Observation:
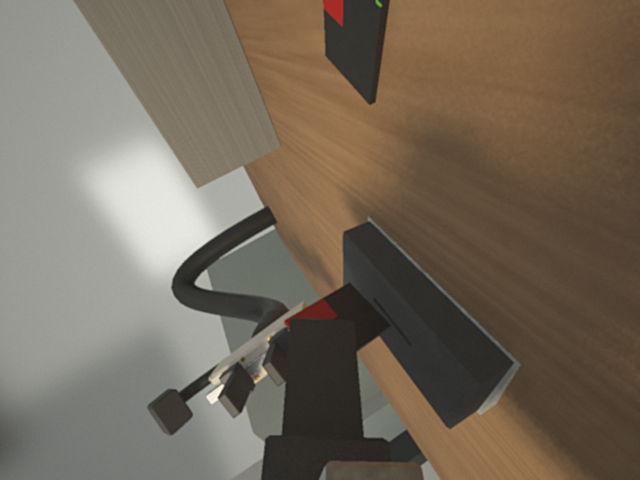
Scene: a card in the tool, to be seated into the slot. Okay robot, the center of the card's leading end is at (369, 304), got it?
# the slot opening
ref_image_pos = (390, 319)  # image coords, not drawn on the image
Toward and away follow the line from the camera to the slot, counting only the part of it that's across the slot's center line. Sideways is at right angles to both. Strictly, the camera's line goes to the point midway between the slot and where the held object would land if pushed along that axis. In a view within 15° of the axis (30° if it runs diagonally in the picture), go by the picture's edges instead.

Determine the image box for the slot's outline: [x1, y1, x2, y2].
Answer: [372, 295, 411, 346]

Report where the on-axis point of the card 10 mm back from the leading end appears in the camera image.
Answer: (349, 316)

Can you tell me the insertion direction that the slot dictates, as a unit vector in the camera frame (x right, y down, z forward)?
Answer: [0.89, -0.35, 0.30]

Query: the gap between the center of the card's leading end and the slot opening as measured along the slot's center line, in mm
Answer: 5.0 mm

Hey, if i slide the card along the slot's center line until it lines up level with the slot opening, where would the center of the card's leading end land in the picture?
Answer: (379, 298)

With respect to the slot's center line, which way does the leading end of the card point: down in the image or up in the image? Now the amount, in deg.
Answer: Up, 6.1°

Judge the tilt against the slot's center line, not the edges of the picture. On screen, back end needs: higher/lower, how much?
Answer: Higher, 6.1°

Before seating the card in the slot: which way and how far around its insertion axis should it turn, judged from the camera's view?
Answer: counterclockwise 5.8°

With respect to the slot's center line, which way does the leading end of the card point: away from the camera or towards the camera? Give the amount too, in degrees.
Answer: Away, 9.5°
